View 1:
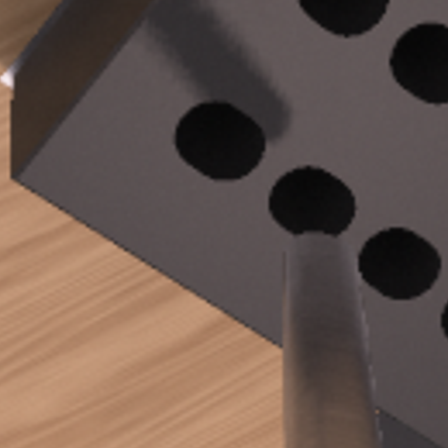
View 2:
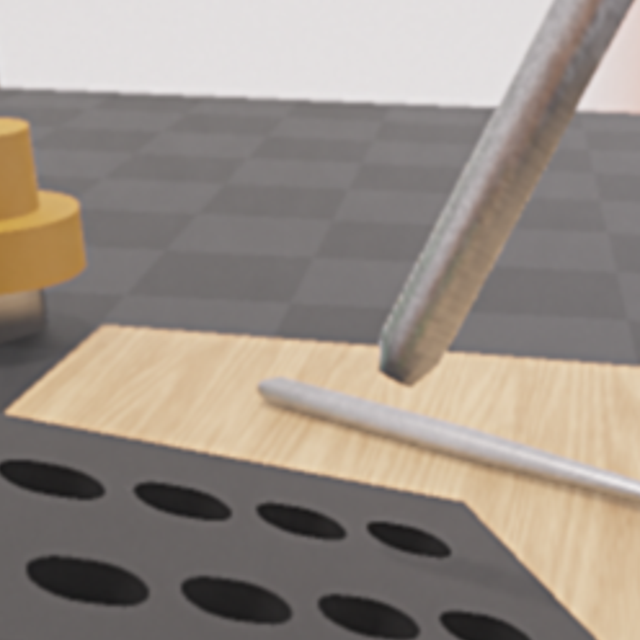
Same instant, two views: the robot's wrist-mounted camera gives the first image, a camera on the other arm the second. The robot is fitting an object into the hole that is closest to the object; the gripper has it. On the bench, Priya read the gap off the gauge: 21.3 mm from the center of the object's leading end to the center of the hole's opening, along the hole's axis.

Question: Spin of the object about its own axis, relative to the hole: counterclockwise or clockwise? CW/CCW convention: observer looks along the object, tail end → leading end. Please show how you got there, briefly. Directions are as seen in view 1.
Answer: Across its leading end, its midline runs from [297, 244] to [340, 252]
Matched to the hole, that would run from [301, 235] to [336, 261]
So it's rolled about 28° counterclockwise
Answer: counterclockwise
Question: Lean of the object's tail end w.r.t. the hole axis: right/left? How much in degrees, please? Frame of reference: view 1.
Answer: left, 6°
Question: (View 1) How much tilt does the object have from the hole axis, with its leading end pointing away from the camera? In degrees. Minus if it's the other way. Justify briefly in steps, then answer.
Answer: If it were straight, the object would be seen about 30° from end-on
It's seen about 22° from end-on
Its tail end leans 30 - 22 = 8° toward the camera, so its leading end points away from the camera
Answer: 8
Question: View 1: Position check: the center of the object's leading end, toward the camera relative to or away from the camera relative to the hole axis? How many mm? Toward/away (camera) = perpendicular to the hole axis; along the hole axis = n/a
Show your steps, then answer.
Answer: View 1: leading end at [319, 248], hole at [312, 204]
View 2: leading end at [394, 378], hole at [301, 521]
Let g be the gap along the axis, d the offset away from view 1's camera, and s the offset to the right in view 1
s ≈ -1.2 mm
In view 1 it looks 5.3 mm out along the axis: 0.47 g + 0.88 d + 0.01 s = 5.3
In view 2 it looks 20.2 mm out along the axis: 0.94 g + 0.04 d - 0.34 s = 20.2
Solving: g = 21.3 mm, d = -5.3 mm
Answer: toward, 5.3 mm
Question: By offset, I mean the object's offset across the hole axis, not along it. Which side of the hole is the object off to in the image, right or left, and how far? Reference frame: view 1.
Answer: Left, 1.2 mm
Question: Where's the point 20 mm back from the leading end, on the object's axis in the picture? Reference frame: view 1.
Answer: [323, 315]
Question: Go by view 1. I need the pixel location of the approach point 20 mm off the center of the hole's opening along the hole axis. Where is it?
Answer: [339, 275]
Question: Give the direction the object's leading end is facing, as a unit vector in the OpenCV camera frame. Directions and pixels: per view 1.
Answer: [-0.02, -0.32, 0.95]
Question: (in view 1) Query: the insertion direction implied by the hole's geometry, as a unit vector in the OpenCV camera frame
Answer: [-0.17, -0.42, 0.89]
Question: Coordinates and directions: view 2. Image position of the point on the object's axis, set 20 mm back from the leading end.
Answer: [475, 225]
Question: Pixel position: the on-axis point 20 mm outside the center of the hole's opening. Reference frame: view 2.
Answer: [348, 375]
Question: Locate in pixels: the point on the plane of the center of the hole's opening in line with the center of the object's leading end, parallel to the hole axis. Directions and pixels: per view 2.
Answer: [342, 533]
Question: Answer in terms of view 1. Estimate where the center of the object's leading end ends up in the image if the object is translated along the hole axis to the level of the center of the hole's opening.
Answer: [291, 174]
